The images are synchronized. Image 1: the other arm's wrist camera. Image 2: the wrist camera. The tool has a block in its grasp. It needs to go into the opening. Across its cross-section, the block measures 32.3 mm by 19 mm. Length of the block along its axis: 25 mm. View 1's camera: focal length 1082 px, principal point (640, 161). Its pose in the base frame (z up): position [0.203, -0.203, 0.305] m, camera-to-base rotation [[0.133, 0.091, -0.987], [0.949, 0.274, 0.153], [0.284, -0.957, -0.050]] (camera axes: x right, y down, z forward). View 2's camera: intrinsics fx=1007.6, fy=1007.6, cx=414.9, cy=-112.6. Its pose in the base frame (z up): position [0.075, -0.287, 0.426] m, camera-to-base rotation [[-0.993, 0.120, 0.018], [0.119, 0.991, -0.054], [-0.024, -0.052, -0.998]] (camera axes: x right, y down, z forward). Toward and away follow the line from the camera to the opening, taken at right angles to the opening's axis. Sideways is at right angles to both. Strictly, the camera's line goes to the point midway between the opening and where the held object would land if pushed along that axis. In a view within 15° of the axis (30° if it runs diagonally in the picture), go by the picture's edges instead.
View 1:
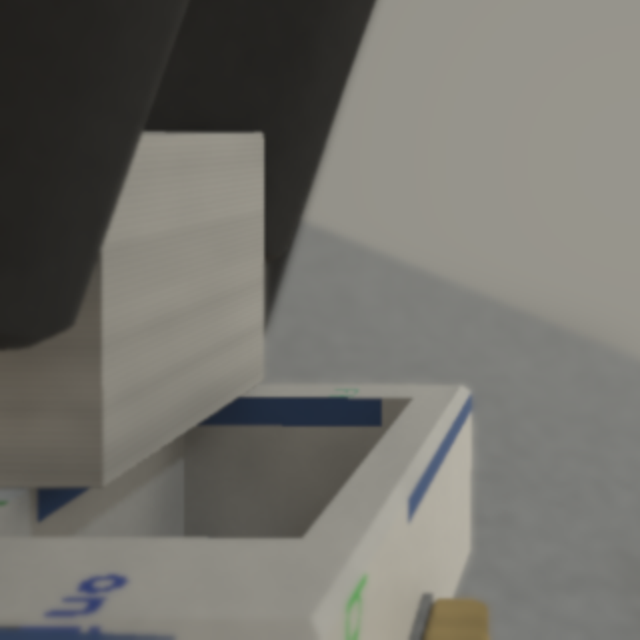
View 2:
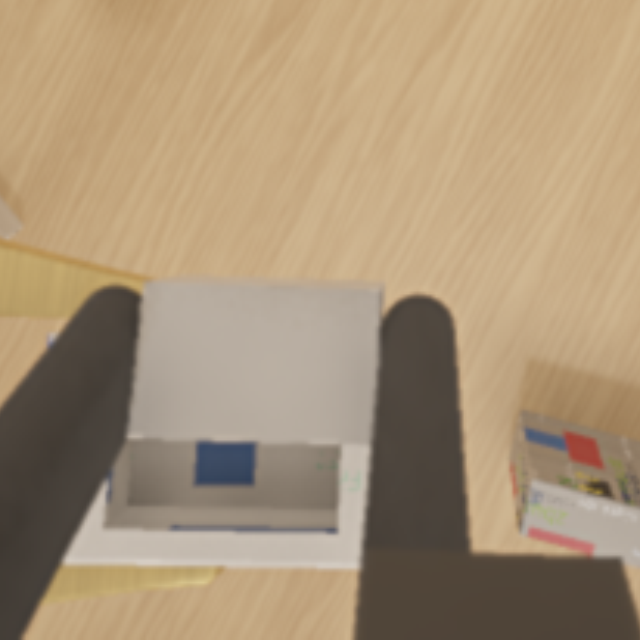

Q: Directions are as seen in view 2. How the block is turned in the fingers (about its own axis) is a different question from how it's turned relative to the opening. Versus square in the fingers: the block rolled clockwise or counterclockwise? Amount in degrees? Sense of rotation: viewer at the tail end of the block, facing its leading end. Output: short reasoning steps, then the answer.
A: Across its leading end, its midline runs from (275, 410) to (284, 277)
Square in the fingers, that would run from (275, 410) to (284, 277)
So it's rolled about 0°
=> 0°

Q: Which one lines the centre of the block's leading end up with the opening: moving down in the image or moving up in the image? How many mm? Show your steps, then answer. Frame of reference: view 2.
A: Leading end at (280, 342), opening at (226, 449)
Gap along the axis ≈ 0.1 mm
Pushed straight in, it lands at (280, 342)
Its miss has a component of 106.7 px up in the image
Scale that way ≈ 7.19 px/mm
Offset = 106.7 / 7.19 = 14.8 mm
=> Down, 14.8 mm

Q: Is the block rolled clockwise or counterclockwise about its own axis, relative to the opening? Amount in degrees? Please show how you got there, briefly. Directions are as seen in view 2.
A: Across its leading end, its midline runs from (275, 410) to (284, 277)
Matched to the opening, that would run from (276, 410) to (283, 277)
So it's rolled about 1° clockwise
=> Clockwise, 1°

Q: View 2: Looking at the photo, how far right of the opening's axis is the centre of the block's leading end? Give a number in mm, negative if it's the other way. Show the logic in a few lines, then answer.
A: Leading end at (280, 342), opening at (226, 449)
Gap along the axis ≈ 0.1 mm
Pushed straight in, it lands at (280, 342)
Its miss has a component of 49.2 px right
Scale that way ≈ 6.48 px/mm
Offset = 49.2 / 6.48 = 7.6 mm
=> 7.6
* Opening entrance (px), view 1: (230, 452)
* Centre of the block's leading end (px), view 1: (86, 423)
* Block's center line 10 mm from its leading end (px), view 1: (85, 307)
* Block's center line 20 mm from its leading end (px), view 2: (261, 357)
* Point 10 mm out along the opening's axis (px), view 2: (213, 463)
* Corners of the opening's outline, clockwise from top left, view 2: (118, 368), (344, 372), (338, 533), (102, 529)
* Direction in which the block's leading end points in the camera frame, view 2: [0.00, 0.32, 0.95]
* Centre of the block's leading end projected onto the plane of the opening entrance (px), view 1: (86, 425)

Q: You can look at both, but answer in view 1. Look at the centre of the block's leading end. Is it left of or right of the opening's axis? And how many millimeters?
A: Left, 10.8 mm
